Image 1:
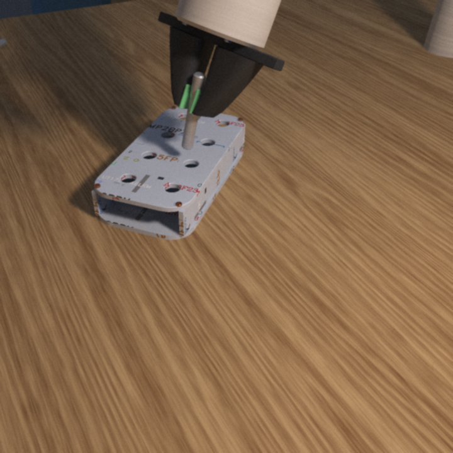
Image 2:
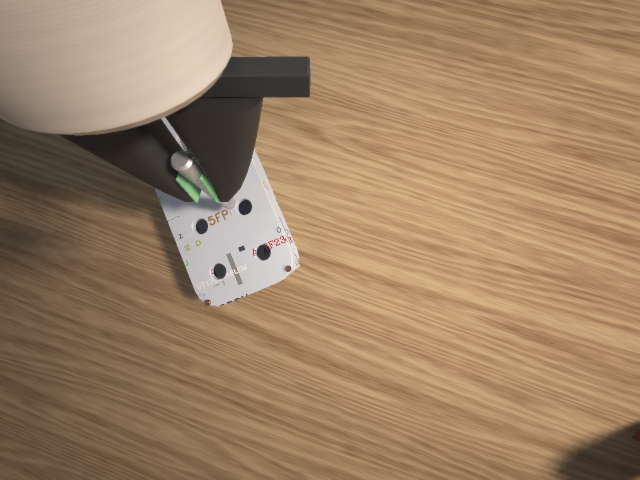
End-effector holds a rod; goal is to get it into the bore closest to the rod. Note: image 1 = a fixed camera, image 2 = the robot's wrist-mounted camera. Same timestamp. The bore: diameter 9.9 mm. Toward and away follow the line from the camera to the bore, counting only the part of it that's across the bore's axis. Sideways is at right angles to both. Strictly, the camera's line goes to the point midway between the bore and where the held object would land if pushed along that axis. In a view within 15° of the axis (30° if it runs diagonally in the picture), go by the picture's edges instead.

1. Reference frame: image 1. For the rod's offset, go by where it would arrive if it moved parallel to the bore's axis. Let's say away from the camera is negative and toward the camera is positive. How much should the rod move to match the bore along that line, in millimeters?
+3 mm

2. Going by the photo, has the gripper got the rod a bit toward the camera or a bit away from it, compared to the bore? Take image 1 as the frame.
A bit away from the camera, 3 mm.

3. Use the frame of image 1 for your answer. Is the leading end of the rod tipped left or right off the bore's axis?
Left

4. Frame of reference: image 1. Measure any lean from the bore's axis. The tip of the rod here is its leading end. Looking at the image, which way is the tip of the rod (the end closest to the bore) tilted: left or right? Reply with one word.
left
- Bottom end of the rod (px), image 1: (186, 147)
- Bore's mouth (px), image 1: (191, 163)
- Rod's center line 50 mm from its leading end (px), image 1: (199, 76)
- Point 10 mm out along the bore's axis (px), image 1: (190, 150)
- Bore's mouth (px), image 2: (243, 206)
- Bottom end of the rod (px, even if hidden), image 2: (229, 203)
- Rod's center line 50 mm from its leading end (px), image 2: (182, 161)
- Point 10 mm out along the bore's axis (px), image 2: (236, 203)
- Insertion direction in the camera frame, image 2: [0.07, 0.02, 1.00]
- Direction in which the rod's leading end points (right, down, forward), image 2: [-0.07, 0.14, 0.99]
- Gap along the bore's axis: 1.1 cm
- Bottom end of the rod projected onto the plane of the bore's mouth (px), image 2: (237, 206)
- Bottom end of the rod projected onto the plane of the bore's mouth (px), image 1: (187, 161)

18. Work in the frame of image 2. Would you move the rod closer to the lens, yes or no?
Yes

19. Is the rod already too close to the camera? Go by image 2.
No
